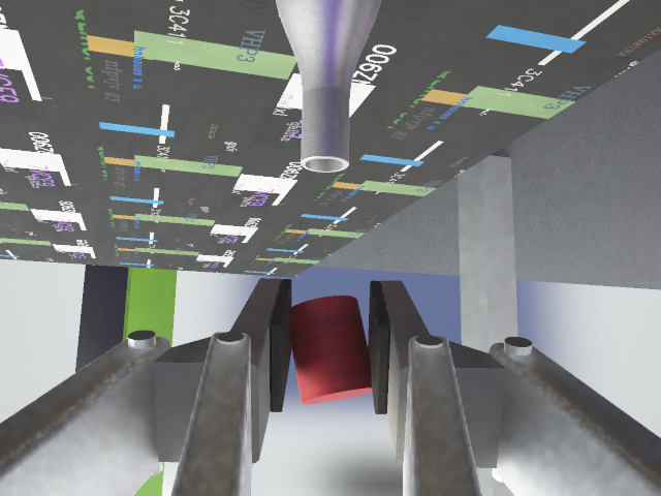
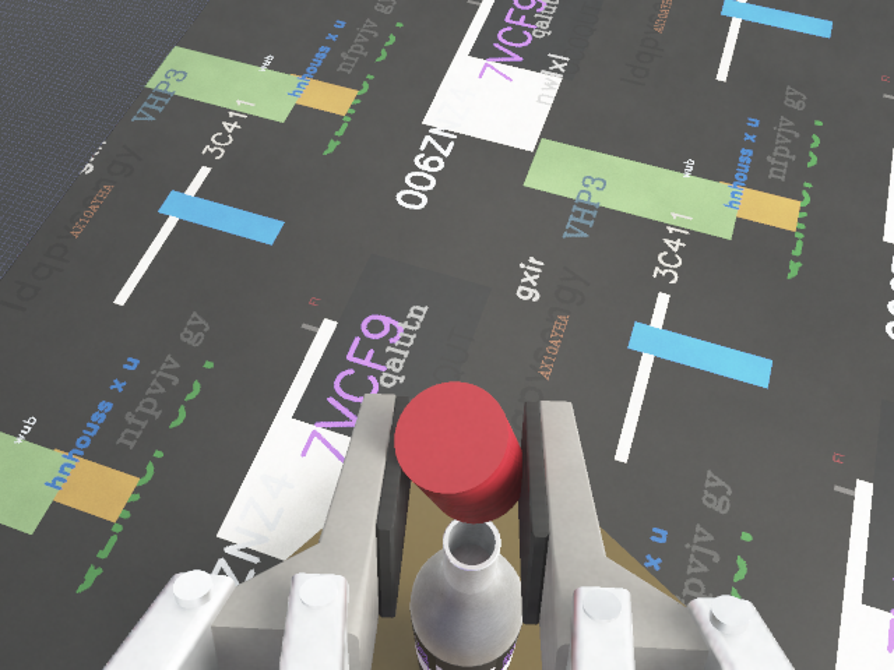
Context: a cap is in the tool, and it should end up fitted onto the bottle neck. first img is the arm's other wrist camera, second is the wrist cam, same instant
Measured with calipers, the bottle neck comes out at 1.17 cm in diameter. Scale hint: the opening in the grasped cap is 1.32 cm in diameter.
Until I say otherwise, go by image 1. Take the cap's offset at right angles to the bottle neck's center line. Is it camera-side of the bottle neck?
No.
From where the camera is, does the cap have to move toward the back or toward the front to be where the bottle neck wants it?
front
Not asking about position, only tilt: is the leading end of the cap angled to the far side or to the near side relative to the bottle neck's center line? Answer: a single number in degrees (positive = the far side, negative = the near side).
7.4
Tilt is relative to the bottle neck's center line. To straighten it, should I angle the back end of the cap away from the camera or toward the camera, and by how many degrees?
Away from the camera, 7.4 degrees
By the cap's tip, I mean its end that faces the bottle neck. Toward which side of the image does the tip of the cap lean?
Left
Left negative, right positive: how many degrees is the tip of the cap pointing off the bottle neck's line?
-11.7°
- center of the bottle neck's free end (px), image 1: (324, 165)
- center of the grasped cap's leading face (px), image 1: (321, 306)
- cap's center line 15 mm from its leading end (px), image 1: (333, 369)
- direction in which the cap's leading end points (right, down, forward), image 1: [-0.19, -0.93, 0.32]
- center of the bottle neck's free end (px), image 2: (471, 541)
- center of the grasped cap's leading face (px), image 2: (476, 473)
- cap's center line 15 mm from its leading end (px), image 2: (458, 447)
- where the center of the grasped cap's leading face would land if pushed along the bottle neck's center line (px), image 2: (472, 537)
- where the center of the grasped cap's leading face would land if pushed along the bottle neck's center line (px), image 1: (324, 166)
